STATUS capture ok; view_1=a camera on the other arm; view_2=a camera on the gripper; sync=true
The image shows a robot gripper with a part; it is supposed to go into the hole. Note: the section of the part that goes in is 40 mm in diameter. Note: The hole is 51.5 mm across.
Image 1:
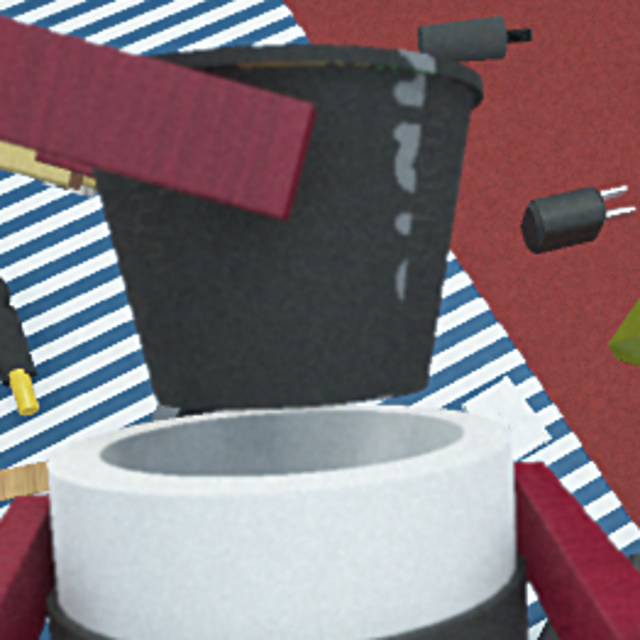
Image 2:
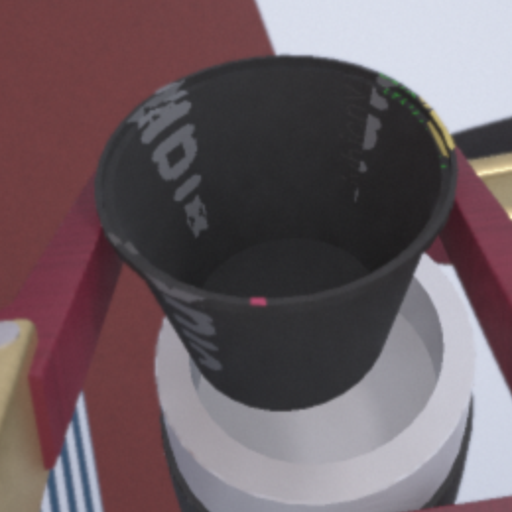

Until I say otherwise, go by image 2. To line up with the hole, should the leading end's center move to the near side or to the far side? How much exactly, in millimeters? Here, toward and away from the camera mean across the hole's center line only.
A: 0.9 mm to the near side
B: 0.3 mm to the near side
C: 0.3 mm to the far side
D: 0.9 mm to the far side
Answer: A
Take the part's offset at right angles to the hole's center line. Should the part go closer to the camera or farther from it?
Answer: Closer
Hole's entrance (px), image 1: [285, 437]
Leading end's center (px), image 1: [293, 390]
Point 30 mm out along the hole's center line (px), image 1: [273, 226]
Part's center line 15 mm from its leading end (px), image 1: [288, 289]
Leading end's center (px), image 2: [288, 314]
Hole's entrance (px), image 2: [317, 335]
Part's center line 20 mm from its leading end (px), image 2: [285, 247]
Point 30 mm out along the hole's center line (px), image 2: [315, 234]
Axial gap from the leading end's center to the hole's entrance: 6.1 mm
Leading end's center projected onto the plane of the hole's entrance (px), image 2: [290, 333]
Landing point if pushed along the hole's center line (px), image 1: [295, 430]
